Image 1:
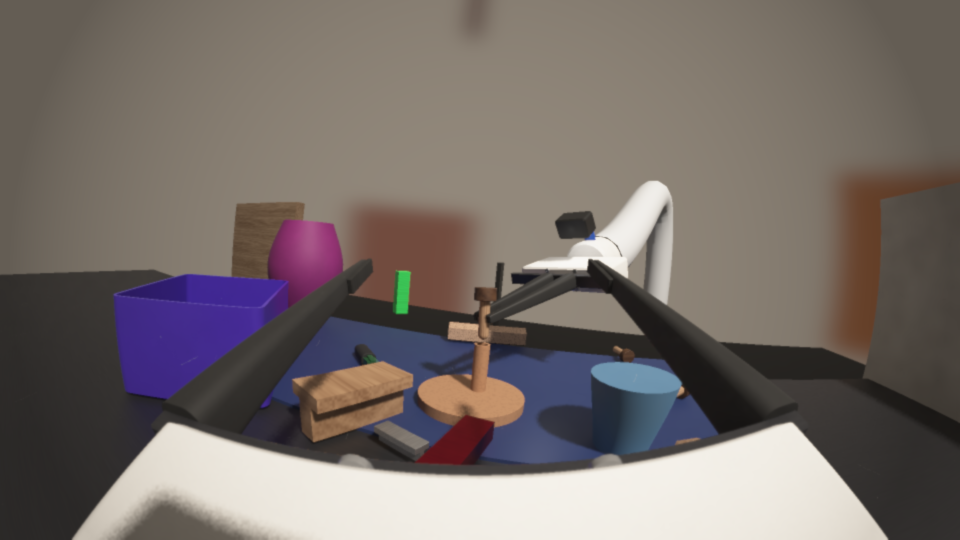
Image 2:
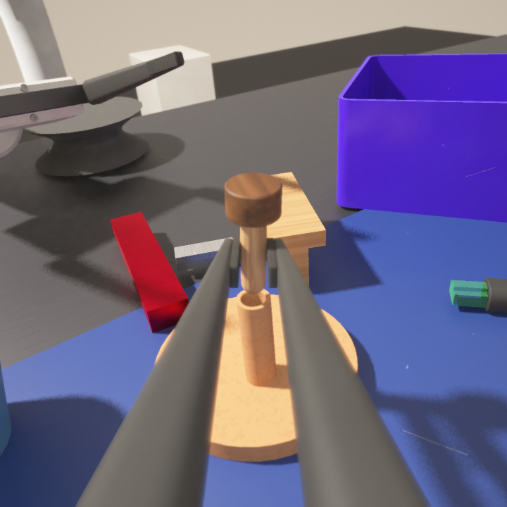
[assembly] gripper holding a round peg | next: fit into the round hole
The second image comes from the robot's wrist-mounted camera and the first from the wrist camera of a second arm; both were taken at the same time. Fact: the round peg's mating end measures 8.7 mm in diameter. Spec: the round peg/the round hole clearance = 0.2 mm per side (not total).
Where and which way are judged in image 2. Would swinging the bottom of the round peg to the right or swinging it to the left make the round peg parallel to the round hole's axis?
right
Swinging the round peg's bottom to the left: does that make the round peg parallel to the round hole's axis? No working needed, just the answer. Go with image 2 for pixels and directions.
no
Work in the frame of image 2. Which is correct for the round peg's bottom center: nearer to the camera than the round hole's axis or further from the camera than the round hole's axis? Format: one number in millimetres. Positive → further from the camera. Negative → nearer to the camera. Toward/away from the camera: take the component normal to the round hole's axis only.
-1
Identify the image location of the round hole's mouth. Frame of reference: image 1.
[482, 344]
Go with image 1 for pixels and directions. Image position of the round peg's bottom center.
[483, 339]
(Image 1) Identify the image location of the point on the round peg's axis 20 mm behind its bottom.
[484, 314]
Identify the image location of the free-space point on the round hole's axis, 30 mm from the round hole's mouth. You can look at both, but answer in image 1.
[485, 307]
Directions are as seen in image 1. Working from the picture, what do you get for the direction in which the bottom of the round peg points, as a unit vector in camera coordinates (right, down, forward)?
[-0.05, 1.00, -0.02]
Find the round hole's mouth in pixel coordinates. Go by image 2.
[253, 298]
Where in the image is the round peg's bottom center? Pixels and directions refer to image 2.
[253, 291]
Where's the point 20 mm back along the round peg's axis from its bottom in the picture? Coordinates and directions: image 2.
[253, 244]
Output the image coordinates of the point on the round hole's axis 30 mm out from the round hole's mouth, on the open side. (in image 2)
[246, 226]
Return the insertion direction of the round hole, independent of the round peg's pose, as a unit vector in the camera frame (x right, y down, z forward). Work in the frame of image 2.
[0.08, 0.83, 0.55]
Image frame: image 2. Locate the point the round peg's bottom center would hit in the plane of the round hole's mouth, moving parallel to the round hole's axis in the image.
[254, 299]
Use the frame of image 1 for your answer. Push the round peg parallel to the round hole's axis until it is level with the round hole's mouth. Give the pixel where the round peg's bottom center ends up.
[482, 343]
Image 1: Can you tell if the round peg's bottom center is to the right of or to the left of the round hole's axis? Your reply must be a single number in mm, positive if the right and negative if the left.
0
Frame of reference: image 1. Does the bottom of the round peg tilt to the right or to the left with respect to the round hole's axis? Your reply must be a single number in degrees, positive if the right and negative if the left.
3
